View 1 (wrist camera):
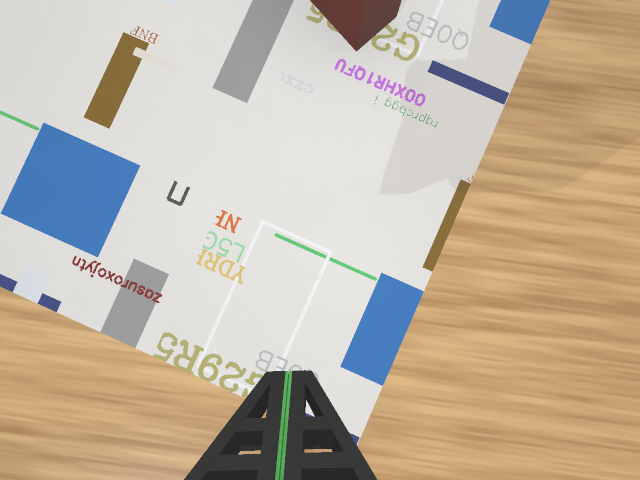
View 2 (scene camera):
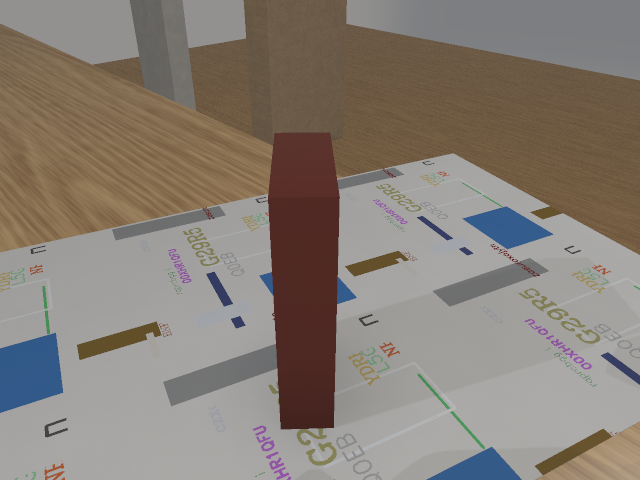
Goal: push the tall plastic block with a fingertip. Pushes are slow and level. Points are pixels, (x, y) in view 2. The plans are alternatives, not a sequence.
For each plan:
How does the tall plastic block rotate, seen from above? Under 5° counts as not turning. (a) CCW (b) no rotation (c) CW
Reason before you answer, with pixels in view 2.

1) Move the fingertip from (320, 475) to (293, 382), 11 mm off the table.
Center of mass: (304, 284)
Looking along the push, its line passes 8 mm left of the center of mass.
Pushing on the left turns it clockwise.
Answer: c

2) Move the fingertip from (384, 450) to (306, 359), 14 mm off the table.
Center of mass: (304, 284)
The line of the push goes through the center of mass.
The fingertip meets that side 60° from head-on, so it slides along it, and the force ends up left of the center of mass.
That turns it clockwise.
Answer: c
